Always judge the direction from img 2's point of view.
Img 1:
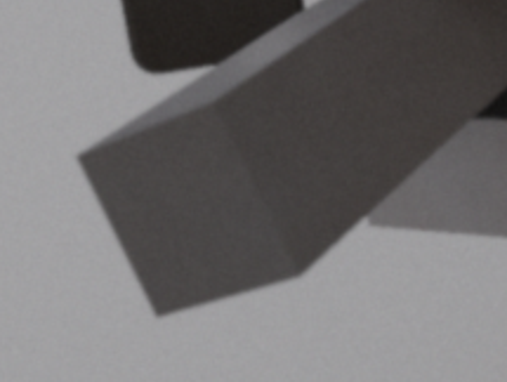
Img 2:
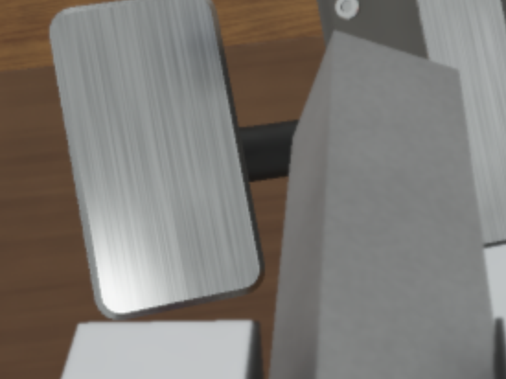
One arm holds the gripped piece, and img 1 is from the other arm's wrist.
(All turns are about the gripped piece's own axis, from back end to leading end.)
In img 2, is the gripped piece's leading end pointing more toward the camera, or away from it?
away
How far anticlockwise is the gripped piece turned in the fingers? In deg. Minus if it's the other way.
-20
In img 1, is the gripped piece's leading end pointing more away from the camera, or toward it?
toward
